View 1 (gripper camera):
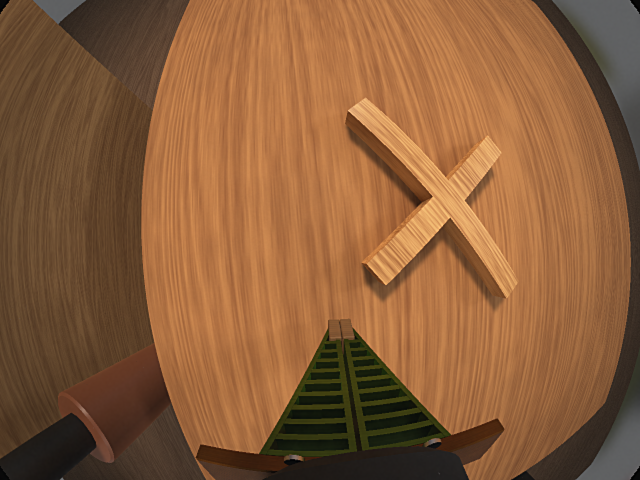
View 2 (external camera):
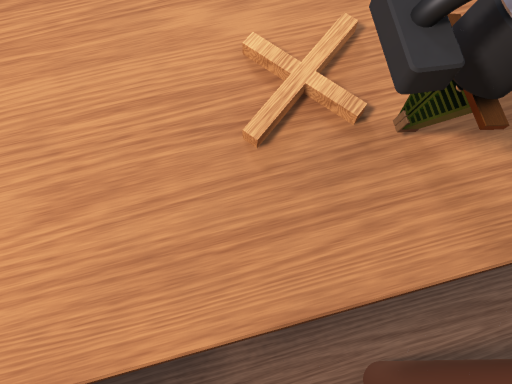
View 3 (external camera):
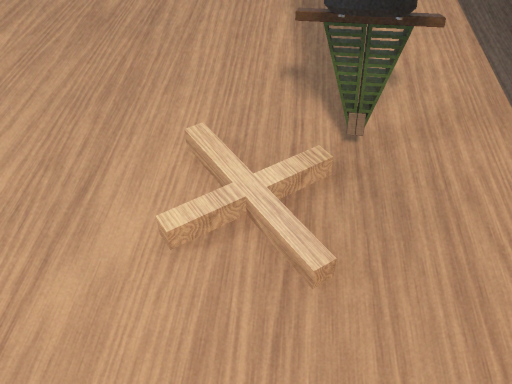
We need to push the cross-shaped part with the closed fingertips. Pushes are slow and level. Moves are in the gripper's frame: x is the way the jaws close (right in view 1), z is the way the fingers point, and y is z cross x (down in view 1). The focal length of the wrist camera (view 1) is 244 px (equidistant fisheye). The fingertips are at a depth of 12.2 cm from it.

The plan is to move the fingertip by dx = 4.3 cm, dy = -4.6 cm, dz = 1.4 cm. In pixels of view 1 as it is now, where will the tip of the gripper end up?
[416, 240]

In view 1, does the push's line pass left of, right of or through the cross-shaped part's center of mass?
Through it

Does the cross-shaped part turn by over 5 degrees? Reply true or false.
false
